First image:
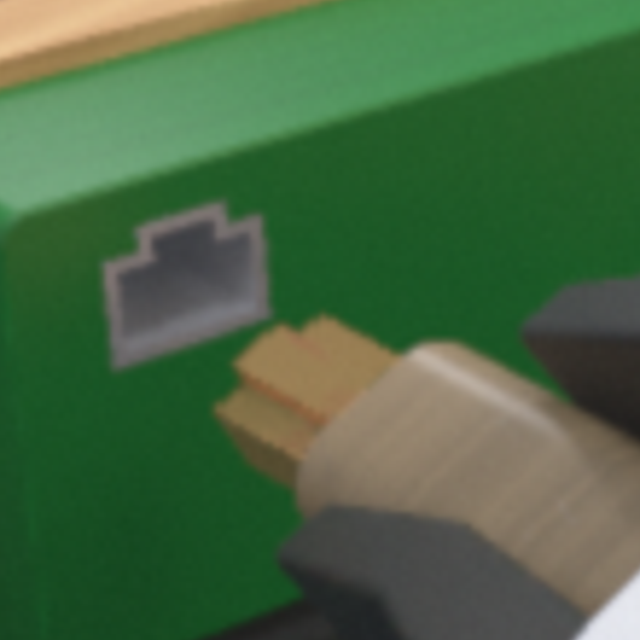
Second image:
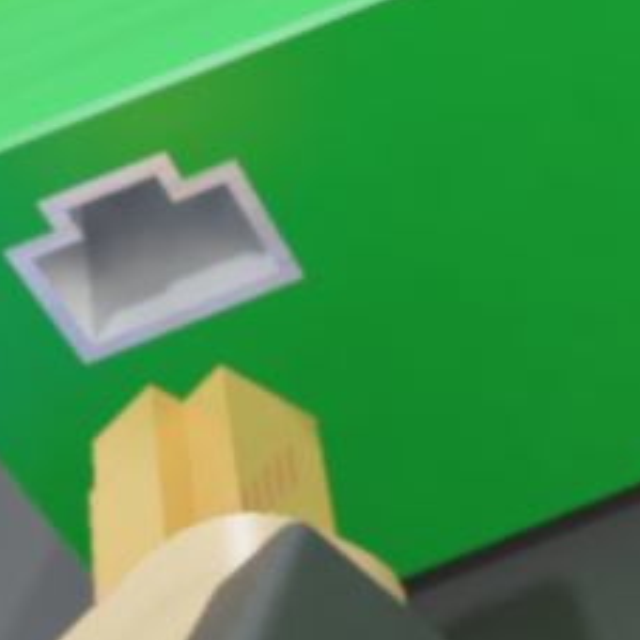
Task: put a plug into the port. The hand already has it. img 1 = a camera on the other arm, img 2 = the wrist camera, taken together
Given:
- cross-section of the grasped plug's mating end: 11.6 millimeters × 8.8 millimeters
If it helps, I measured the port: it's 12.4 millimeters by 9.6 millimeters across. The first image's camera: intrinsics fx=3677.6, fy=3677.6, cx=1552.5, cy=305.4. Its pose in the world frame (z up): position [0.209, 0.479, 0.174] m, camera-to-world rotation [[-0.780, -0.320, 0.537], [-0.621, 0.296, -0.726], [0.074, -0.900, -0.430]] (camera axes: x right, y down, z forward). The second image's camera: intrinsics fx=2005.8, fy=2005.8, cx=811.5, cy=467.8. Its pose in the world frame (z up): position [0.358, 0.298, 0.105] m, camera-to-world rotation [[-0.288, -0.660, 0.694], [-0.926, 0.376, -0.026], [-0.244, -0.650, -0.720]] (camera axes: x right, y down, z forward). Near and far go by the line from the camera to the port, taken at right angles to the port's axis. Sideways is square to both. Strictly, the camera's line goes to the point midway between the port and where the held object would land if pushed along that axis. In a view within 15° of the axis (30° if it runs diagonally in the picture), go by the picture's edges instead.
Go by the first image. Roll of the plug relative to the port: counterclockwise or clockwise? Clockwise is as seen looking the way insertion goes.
counterclockwise
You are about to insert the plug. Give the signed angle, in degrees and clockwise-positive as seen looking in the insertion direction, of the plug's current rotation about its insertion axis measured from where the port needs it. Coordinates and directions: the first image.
-25.6°
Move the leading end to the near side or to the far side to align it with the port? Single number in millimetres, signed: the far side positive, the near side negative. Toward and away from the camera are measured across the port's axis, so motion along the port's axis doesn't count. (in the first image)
-2.6
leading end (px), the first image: (284, 388)
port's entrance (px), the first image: (188, 291)
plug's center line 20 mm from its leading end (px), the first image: (436, 473)
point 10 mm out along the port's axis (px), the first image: (259, 330)
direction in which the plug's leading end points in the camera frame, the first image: [-0.78, -0.32, 0.54]
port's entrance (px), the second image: (158, 264)
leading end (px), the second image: (202, 453)
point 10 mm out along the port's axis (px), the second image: (168, 367)
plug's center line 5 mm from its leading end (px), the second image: (209, 511)
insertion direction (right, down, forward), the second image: [-0.29, -0.66, 0.69]
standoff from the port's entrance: 13.3 mm
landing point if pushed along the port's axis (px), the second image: (186, 313)
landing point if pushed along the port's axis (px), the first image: (190, 335)
